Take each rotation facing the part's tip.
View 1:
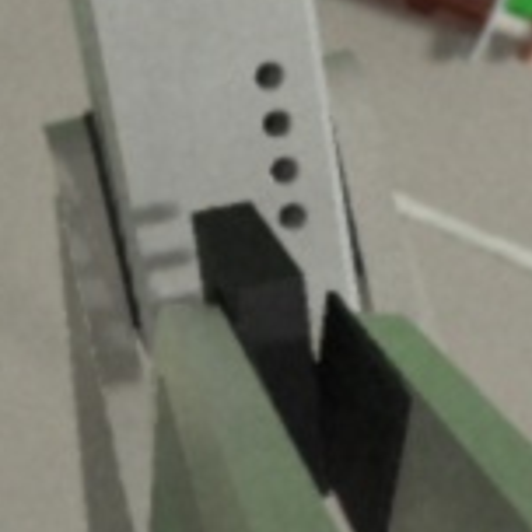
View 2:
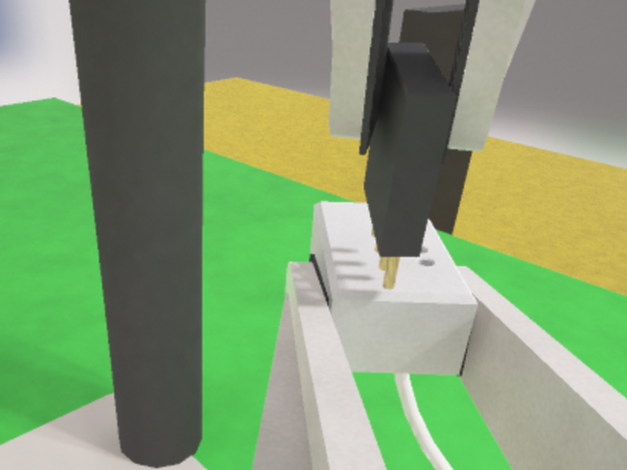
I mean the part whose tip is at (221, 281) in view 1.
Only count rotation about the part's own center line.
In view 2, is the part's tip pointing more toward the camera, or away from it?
Away
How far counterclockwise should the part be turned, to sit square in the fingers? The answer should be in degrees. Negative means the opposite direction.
+14.3
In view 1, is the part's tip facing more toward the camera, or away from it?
Away
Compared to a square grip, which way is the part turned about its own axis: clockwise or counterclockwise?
Clockwise
